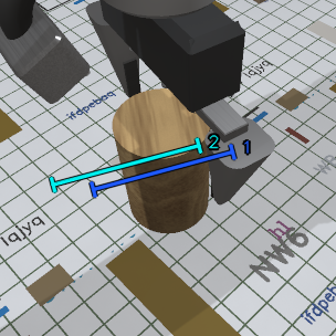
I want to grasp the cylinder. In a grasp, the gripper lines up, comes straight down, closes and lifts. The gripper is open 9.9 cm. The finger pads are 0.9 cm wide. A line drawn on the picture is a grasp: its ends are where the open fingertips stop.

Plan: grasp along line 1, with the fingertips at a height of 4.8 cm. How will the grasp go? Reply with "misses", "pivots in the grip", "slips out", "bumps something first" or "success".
success
